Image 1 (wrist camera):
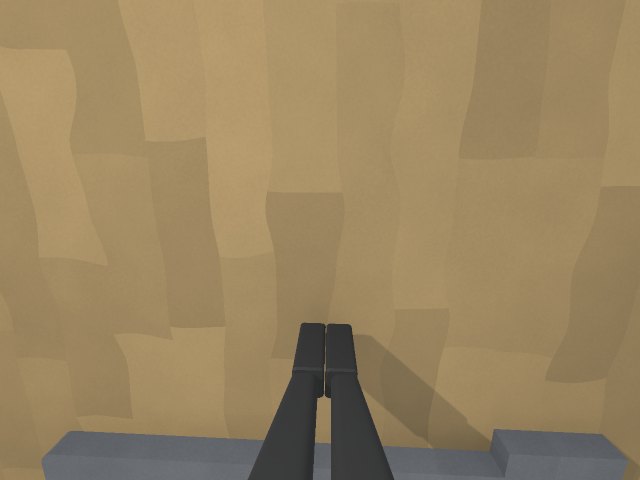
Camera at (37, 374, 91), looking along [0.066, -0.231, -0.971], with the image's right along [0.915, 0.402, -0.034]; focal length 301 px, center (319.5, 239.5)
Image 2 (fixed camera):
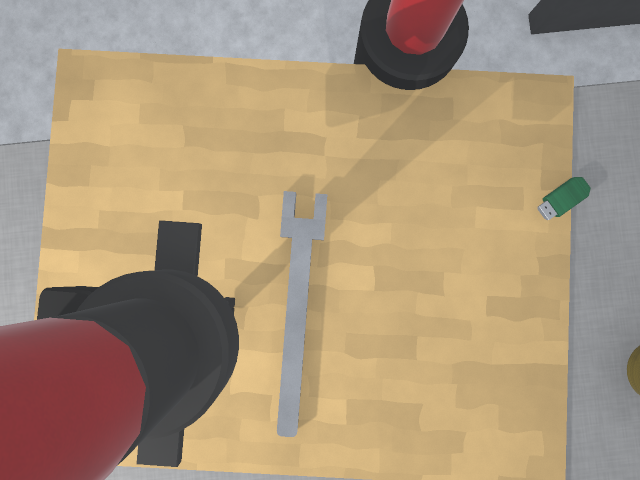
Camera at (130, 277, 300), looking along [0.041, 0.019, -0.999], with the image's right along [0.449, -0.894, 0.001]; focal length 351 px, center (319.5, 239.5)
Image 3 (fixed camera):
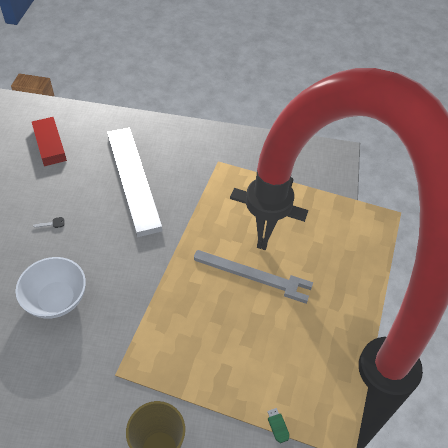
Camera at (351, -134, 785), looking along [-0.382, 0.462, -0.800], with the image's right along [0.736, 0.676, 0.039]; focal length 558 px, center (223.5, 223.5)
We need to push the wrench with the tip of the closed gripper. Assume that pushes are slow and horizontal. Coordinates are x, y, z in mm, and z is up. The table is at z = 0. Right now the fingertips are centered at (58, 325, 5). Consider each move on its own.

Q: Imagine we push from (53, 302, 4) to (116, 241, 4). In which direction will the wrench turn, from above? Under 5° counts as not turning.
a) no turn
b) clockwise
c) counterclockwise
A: c

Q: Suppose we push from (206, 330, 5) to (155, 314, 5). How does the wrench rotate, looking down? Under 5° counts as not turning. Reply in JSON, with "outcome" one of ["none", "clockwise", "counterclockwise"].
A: {"outcome": "none"}

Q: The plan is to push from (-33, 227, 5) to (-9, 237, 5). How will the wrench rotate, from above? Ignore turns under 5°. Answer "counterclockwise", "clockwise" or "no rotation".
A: no rotation

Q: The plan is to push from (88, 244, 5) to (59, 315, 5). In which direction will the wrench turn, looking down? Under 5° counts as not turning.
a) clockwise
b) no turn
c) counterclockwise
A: a

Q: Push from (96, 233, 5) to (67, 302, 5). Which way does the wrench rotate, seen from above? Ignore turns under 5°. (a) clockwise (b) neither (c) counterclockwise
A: a

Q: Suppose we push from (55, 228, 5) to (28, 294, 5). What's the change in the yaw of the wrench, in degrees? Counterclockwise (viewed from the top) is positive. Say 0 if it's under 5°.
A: -27
